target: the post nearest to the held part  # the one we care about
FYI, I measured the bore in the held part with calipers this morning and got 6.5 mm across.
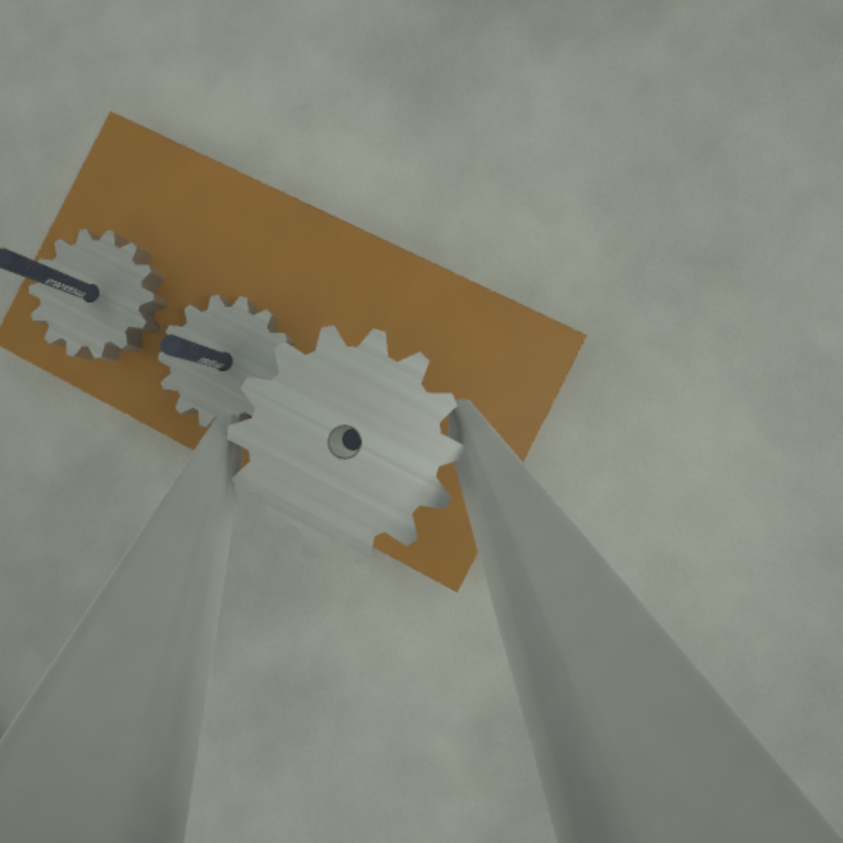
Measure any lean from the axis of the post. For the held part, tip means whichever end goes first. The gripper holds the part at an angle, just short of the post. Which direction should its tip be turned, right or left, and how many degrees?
Right, 5 degrees

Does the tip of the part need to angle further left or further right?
Further right

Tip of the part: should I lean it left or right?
Right.
